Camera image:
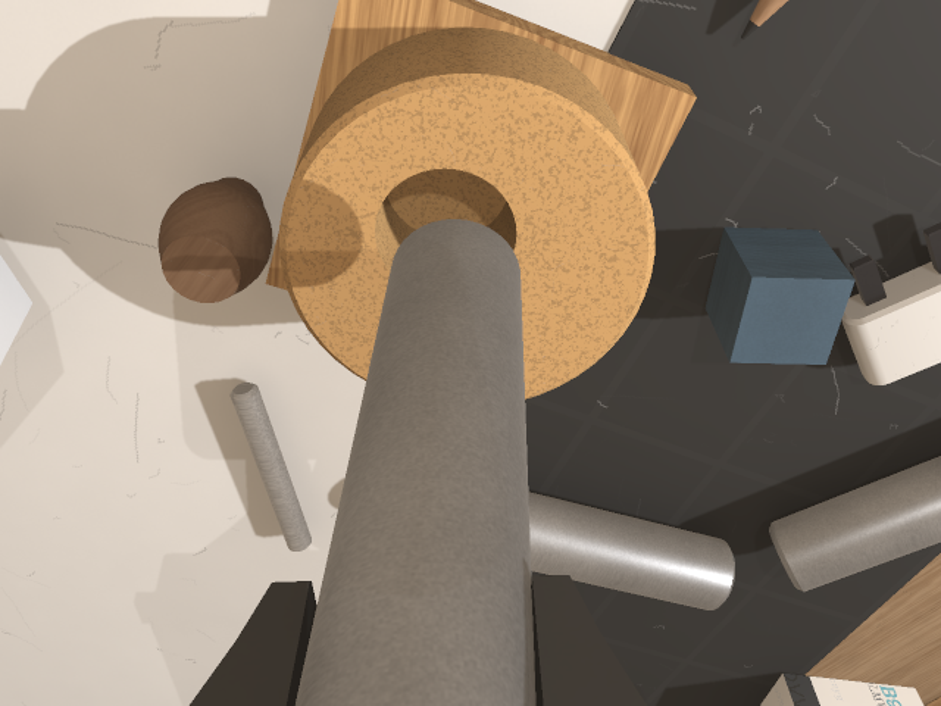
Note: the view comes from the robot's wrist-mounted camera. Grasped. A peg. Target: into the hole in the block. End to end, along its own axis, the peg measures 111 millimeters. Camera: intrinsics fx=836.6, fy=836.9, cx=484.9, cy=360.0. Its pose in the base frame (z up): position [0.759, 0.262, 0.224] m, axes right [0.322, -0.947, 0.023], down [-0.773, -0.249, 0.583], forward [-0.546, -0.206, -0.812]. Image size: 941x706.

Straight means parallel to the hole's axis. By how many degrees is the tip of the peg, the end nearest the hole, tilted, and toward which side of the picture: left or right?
2.3° to the right

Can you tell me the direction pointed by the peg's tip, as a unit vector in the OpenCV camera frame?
[0.02, -0.58, 0.81]

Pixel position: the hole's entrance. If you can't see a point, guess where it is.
(445, 235)

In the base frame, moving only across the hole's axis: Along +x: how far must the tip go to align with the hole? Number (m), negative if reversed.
-0.0022

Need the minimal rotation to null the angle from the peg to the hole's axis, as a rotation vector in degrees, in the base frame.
[2, 1, 0]

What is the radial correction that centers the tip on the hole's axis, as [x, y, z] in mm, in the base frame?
[-2.2, 1.9, 0.0]

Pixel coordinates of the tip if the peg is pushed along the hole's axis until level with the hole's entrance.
(456, 229)

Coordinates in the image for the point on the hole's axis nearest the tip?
(444, 279)

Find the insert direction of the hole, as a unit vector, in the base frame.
[0.00, 0.00, -1.00]

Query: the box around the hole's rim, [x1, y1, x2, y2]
[375, 168, 516, 296]

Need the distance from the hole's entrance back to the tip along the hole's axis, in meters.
0.0202

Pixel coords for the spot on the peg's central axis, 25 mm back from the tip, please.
(450, 340)

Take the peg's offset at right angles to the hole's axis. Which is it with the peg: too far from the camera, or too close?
Too close to the camera, 1.6 mm.

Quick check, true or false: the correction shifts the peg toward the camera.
False

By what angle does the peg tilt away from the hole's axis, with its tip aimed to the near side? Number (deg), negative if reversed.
0.0

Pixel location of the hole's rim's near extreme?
(447, 168)

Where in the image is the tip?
(456, 273)
